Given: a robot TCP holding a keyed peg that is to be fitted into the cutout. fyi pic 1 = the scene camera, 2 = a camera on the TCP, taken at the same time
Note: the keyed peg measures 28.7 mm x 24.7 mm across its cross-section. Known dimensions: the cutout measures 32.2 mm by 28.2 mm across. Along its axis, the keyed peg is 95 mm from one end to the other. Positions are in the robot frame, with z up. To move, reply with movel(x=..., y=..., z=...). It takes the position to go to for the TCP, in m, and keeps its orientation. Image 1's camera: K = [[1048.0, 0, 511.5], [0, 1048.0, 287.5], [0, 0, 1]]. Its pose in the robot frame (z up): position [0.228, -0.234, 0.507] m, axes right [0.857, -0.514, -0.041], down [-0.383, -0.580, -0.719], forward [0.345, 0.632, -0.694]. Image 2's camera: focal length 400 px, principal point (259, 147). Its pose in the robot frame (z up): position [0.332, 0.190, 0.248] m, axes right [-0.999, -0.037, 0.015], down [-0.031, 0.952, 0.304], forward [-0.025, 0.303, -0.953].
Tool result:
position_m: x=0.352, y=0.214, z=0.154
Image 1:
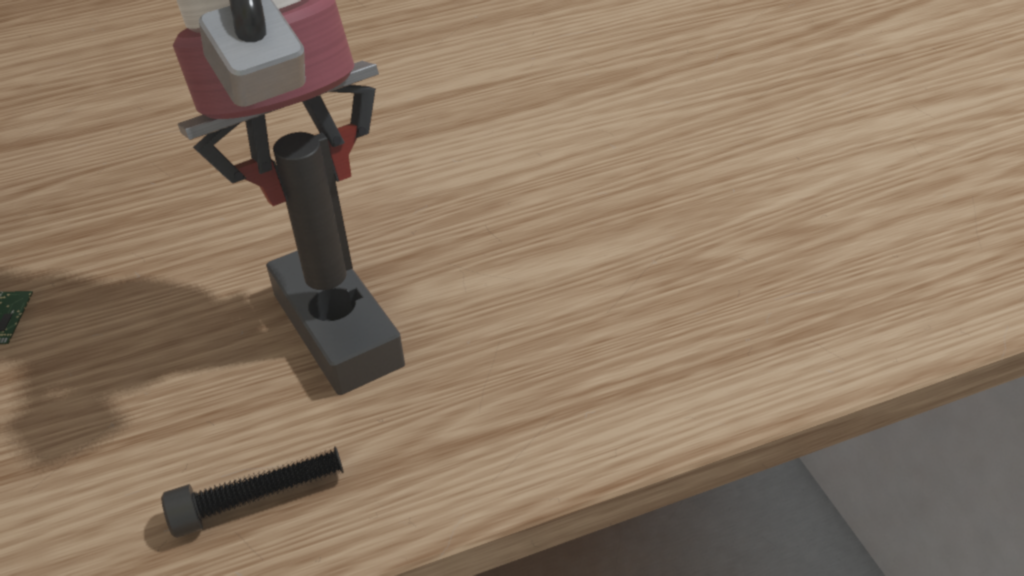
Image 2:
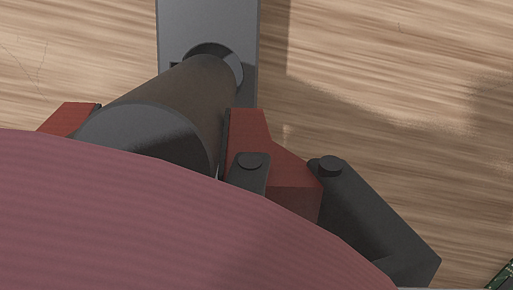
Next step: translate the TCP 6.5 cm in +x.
movel(x=0.417, y=0.214, z=0.154)
